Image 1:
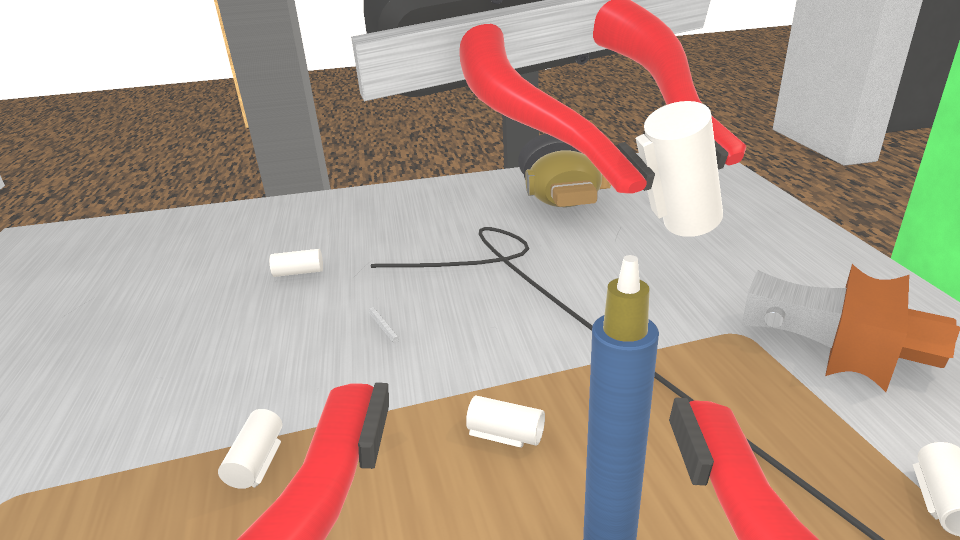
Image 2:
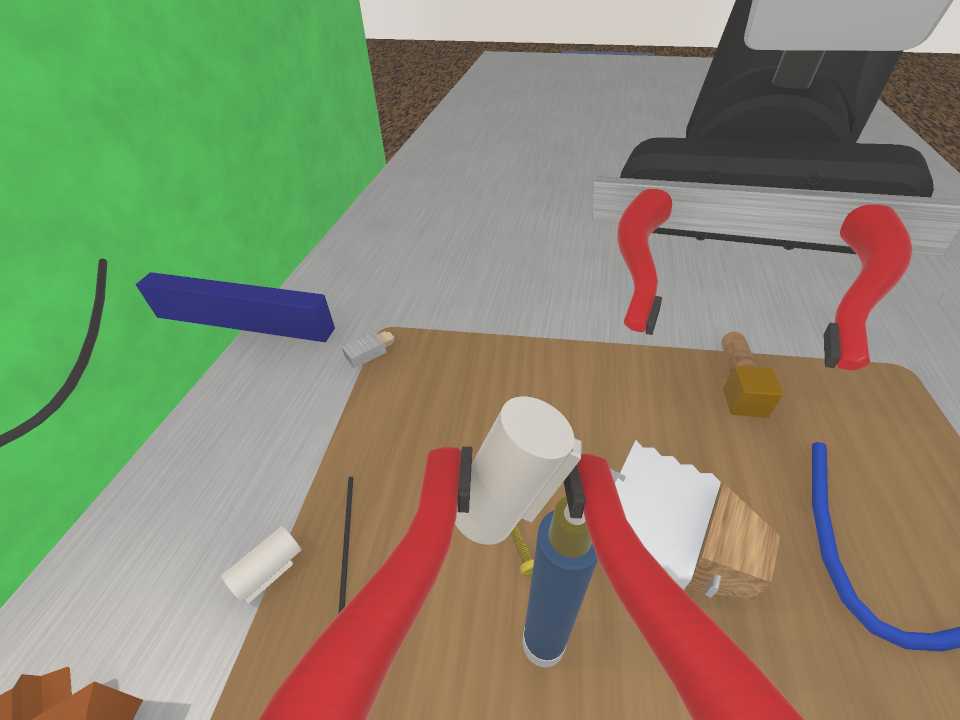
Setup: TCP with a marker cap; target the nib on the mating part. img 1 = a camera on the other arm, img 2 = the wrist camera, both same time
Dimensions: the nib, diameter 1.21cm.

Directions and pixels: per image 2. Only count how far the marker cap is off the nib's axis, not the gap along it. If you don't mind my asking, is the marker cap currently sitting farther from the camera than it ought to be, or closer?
closer
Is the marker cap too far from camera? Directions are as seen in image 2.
No
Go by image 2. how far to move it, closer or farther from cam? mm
farther, 10.1 mm
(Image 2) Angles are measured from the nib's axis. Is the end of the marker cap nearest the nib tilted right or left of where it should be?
left
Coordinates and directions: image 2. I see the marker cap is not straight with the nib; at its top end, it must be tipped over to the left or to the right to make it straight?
It must be tipped to the left.
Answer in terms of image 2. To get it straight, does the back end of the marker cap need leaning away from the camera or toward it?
Toward the camera
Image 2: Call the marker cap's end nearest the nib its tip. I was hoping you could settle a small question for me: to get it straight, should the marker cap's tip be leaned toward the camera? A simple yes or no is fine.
No
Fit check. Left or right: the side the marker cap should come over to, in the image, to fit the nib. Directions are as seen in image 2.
Right
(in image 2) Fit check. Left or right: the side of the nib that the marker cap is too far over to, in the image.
Left
